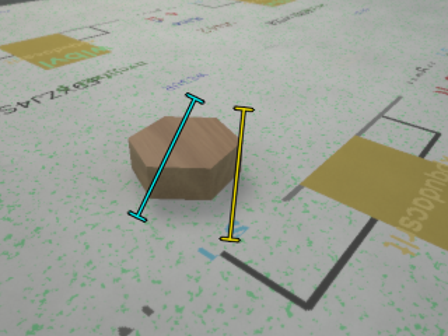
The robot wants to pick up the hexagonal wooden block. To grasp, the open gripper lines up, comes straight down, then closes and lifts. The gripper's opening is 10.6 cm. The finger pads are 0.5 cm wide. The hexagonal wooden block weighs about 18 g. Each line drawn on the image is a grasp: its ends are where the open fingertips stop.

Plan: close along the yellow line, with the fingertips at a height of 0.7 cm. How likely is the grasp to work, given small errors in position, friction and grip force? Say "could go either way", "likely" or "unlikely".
unlikely
